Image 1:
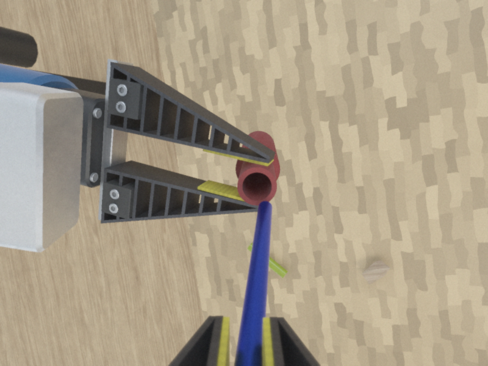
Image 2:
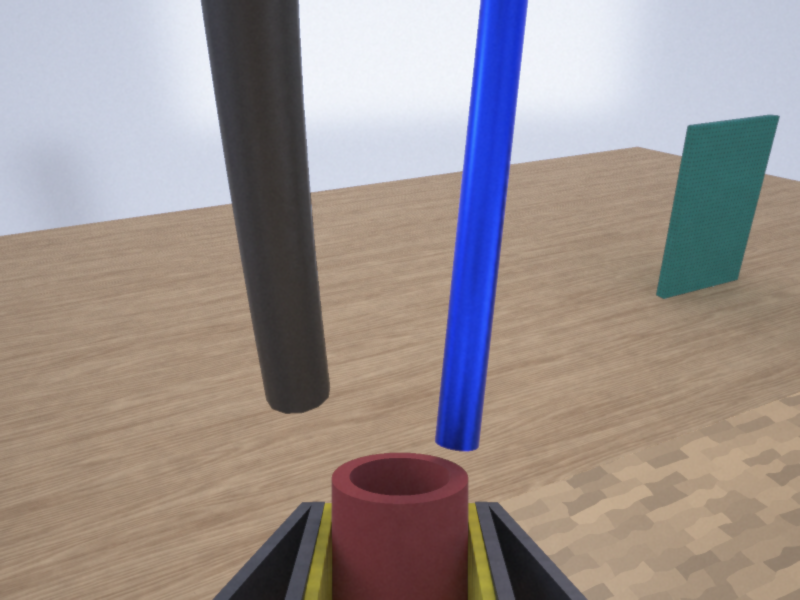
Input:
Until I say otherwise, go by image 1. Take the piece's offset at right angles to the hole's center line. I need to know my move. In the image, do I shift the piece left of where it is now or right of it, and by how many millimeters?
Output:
Left of it, 3.8 mm
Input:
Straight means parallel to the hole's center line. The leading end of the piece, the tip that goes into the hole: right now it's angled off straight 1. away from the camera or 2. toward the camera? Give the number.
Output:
2
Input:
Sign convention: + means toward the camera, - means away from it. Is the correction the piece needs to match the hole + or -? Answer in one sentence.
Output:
The correction is +.
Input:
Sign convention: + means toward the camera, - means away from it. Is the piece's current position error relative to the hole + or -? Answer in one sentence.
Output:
The error is -.
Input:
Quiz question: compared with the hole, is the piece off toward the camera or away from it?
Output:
Away from it
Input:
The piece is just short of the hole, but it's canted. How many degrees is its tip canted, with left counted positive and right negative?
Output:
-3°
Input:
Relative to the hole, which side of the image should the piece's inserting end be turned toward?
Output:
Left
